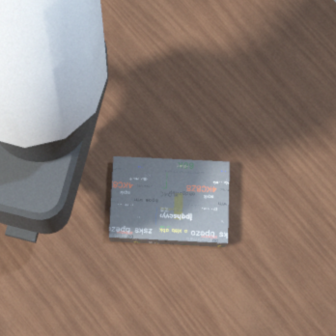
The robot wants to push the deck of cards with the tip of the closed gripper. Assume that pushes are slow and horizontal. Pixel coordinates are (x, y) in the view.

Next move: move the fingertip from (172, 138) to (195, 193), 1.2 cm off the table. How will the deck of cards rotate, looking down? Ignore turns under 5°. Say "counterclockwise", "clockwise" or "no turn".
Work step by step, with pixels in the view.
In the view, it goes mostly down.
The center of mass is at (169, 201).
The push's line passes right of the center of mass.
Pushing down, right of the center of mass, turns it clockwise.
Answer: clockwise
